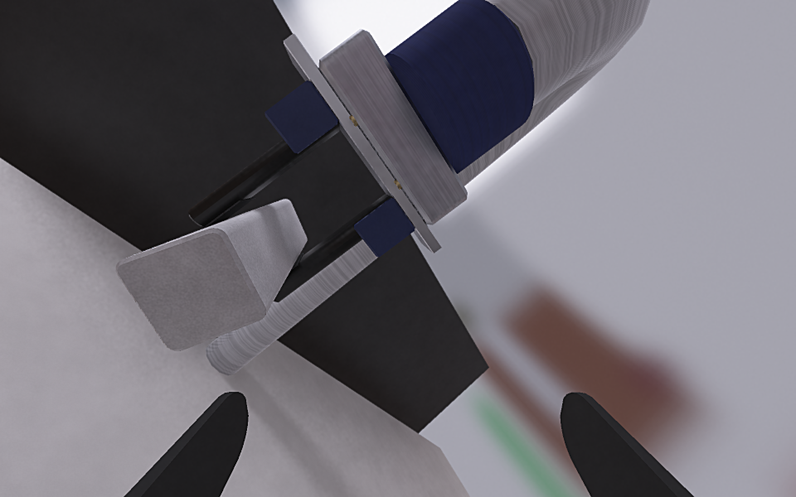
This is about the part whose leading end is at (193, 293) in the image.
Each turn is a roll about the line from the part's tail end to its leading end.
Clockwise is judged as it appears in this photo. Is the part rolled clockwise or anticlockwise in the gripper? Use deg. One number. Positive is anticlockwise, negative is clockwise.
-16.8
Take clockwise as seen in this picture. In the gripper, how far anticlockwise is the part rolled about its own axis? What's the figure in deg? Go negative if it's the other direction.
-16.8
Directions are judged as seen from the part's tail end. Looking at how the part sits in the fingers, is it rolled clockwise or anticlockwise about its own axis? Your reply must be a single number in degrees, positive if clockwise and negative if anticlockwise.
-16.8
